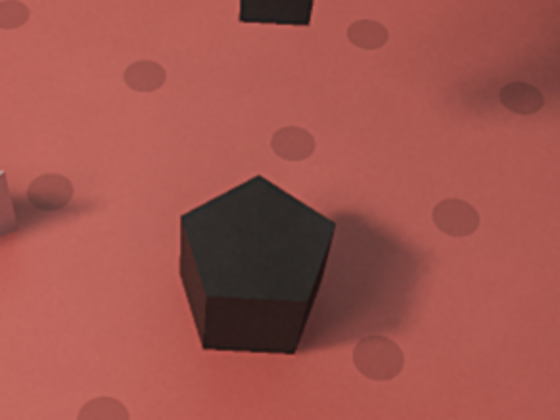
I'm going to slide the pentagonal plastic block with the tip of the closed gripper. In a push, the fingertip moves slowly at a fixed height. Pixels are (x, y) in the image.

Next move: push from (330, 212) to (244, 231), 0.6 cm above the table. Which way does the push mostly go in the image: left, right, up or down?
left

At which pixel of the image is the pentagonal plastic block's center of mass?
(253, 270)

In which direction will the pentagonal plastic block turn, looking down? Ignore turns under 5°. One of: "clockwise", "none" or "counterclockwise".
counterclockwise
